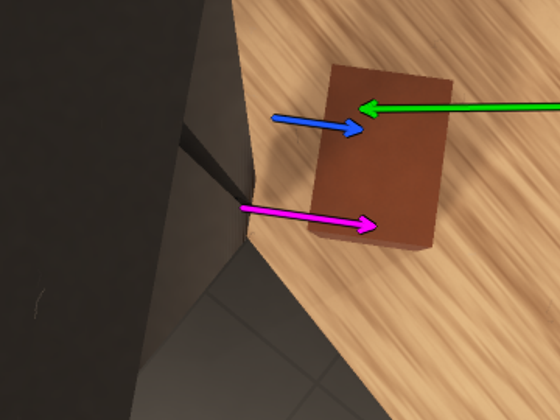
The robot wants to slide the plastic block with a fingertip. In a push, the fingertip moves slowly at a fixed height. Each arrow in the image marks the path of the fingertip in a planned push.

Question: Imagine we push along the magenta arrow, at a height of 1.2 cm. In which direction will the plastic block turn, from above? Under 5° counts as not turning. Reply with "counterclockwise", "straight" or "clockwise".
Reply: counterclockwise
